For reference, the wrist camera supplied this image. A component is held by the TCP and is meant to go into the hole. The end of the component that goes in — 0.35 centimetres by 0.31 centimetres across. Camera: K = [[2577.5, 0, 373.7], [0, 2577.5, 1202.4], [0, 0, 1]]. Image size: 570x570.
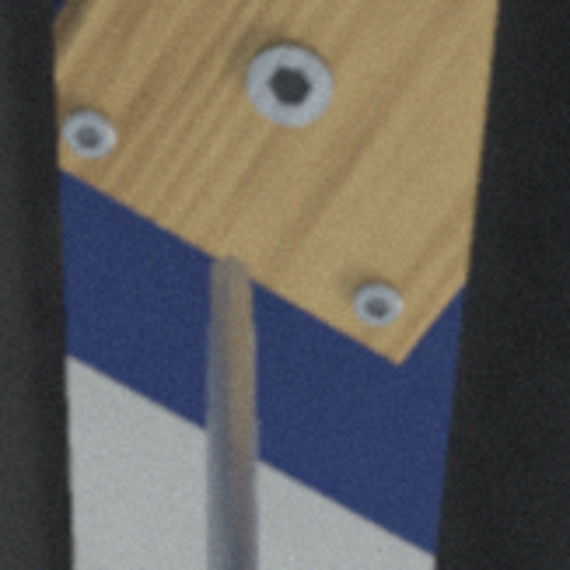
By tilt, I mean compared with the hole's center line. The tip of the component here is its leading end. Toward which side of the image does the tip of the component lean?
Left
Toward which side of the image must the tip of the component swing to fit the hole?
Right
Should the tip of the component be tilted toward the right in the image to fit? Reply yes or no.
yes
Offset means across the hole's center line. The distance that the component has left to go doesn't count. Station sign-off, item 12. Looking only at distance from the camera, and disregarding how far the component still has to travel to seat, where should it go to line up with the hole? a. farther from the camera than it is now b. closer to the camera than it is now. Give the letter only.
b
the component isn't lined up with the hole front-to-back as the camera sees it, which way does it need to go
forward, toward the camera
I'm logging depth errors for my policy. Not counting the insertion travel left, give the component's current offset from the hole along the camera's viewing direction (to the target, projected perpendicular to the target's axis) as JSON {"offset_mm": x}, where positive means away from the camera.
{"offset_mm": 0.9}
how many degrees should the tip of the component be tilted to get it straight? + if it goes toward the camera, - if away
+13°
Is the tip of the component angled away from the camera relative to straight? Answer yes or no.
yes
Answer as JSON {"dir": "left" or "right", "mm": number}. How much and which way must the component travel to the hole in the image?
{"dir": "right", "mm": 1.5}
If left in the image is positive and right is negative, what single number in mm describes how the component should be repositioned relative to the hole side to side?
-1.5 mm
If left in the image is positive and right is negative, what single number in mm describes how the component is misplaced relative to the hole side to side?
+1.5 mm
